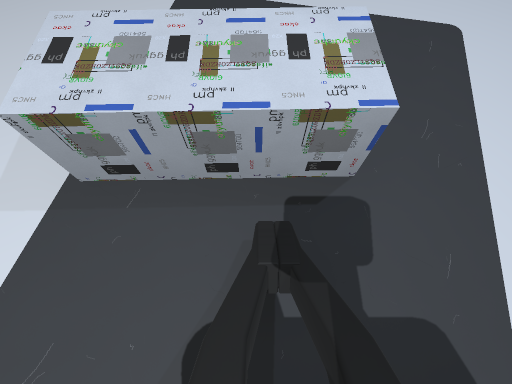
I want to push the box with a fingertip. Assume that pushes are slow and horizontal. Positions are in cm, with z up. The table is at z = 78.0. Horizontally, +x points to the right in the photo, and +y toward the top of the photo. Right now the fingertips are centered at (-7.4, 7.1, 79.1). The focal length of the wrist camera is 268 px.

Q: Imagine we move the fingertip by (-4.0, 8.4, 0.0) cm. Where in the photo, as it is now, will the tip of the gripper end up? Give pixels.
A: (215, 123)

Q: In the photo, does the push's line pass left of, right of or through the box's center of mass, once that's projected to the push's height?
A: Through it

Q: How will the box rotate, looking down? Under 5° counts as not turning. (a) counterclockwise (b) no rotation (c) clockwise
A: b
